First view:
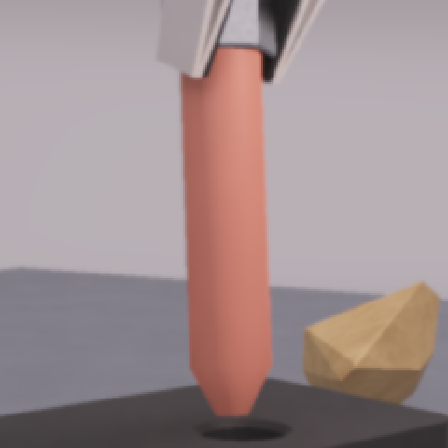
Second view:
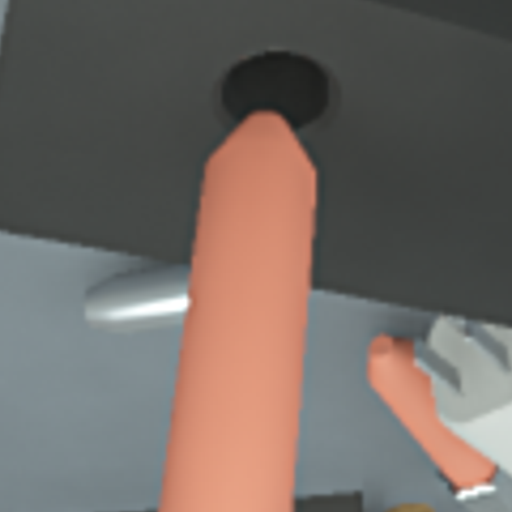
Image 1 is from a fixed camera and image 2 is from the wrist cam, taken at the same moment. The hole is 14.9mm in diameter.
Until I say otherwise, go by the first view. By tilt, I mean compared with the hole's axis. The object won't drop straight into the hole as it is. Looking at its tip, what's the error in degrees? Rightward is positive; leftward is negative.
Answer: +2.5°
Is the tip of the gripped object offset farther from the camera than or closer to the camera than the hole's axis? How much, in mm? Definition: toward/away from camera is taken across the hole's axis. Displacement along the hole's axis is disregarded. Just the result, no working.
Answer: farther, 2.8 mm
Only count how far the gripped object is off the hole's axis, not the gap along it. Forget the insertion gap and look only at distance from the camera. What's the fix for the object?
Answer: Move it toward the camera.
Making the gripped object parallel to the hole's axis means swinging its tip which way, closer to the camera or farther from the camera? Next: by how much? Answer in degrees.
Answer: farther, 8.7 degrees
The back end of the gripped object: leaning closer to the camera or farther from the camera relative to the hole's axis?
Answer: farther
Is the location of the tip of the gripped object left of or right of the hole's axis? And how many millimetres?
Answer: left, 1.9 mm
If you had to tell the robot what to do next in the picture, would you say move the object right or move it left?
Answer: I'd say move it right.
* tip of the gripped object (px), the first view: (232, 415)
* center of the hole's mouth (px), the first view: (242, 429)
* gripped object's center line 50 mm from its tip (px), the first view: (222, 134)
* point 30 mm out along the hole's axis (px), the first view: (244, 259)
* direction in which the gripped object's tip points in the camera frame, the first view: [0.03, 1.00, -0.02]
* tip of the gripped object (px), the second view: (265, 126)
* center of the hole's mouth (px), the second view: (276, 99)
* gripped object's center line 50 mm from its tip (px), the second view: (229, 469)
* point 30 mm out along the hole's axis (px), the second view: (286, 271)
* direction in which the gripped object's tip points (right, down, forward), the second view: [0.11, -0.89, 0.45]
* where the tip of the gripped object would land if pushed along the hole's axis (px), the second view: (265, 116)
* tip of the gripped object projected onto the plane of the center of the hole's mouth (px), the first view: (232, 425)
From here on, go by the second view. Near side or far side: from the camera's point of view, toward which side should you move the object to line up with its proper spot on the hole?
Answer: Near side
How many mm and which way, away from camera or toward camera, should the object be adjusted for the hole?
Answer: 3.0 mm toward the camera.
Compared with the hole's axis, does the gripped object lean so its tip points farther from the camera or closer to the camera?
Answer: closer
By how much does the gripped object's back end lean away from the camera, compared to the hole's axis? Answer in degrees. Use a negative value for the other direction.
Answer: 6.3
